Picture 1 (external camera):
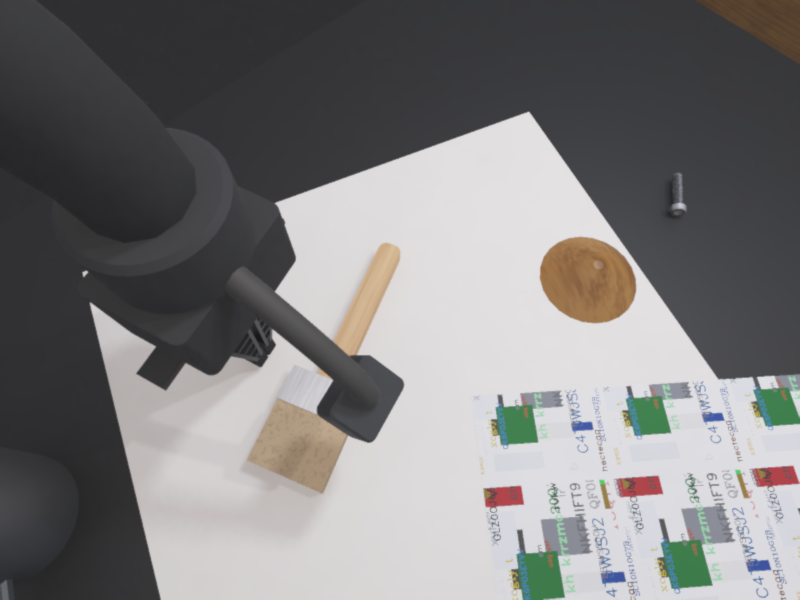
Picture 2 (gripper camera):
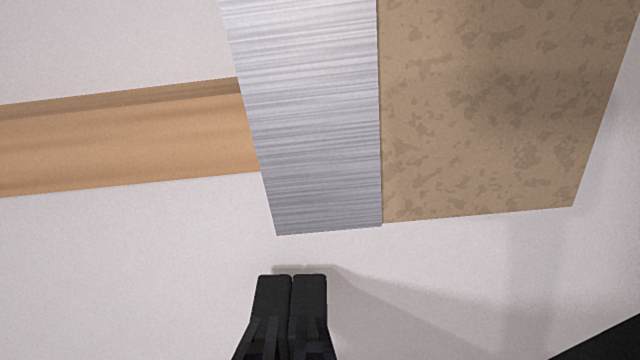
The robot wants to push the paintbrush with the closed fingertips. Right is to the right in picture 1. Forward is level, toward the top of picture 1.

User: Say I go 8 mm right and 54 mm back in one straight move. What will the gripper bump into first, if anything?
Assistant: The paintbrush
